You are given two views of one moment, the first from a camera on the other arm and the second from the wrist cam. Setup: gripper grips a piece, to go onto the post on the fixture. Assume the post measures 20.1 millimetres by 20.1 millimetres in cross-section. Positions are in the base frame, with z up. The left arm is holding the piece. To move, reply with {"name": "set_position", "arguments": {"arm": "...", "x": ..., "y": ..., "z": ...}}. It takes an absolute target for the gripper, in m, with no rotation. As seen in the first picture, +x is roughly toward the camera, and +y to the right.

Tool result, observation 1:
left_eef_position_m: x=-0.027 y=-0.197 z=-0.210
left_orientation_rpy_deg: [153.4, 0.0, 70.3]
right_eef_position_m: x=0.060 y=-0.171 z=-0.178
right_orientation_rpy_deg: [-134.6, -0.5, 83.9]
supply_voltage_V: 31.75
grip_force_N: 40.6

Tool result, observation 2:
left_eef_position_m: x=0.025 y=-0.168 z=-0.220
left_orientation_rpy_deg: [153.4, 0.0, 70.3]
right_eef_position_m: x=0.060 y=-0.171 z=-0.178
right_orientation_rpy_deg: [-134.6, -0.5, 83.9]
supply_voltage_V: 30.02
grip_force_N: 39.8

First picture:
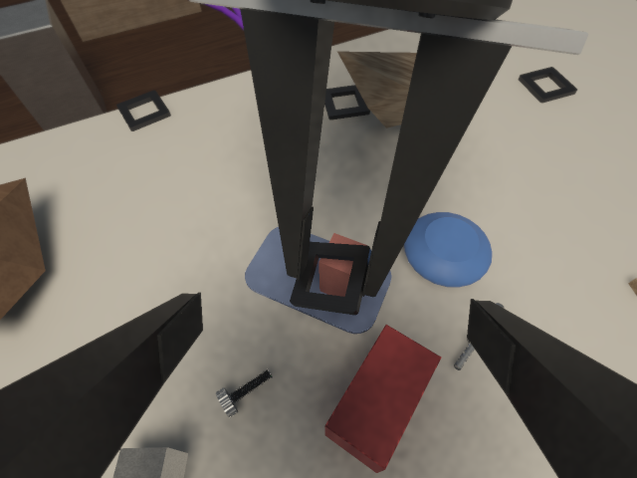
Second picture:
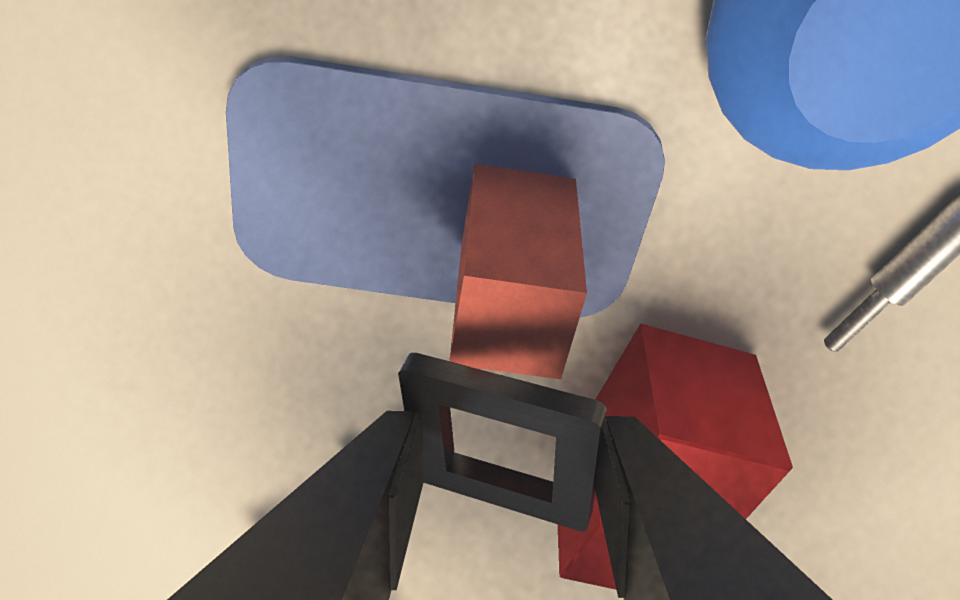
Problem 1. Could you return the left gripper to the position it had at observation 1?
{"name": "set_position", "arguments": {"arm": "left", "x": -0.027, "y": -0.197, "z": -0.210}}

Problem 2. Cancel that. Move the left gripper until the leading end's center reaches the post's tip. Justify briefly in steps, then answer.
Now at x=0.025 y=-0.168 z=-0.220
Move by x=-0.017 y=0.008 z=-0.007
x: 0.025 - 0.017 = 0.008
y: -0.168 + 0.008 = -0.160
z: -0.220 - 0.007 = -0.227
Final answer: {"name": "set_position", "arguments": {"arm": "left", "x": 0.008, "y": -0.160, "z": -0.227}}
